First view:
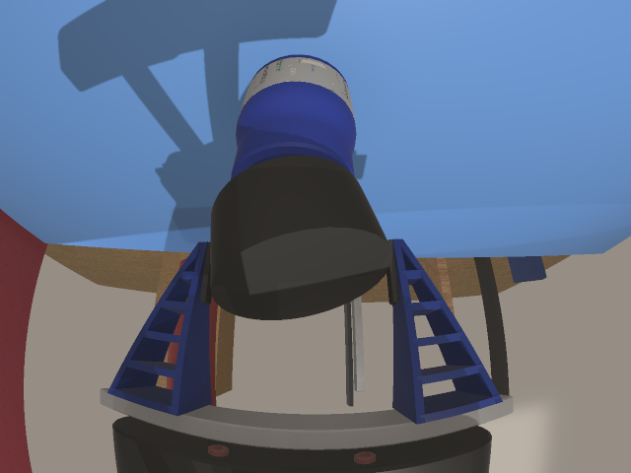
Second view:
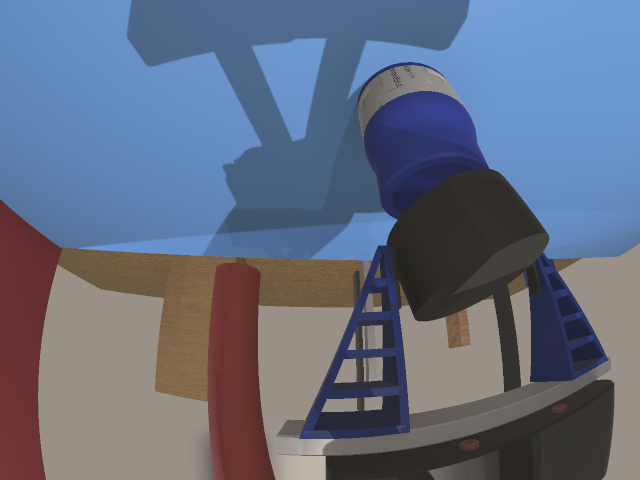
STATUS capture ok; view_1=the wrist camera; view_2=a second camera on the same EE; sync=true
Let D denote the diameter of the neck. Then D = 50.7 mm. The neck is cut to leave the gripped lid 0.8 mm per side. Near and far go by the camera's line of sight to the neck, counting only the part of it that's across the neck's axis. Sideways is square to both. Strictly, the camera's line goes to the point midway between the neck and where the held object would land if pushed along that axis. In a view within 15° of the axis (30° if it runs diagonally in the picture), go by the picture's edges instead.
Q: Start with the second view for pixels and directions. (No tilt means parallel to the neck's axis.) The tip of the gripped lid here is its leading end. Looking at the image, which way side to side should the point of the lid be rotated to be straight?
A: Right

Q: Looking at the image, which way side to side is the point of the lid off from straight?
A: Left

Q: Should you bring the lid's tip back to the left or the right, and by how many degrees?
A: The right, 16°

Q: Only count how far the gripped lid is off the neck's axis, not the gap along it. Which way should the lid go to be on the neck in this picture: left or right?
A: left

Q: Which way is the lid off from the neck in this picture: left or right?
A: right

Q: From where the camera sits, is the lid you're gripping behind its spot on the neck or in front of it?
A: In front
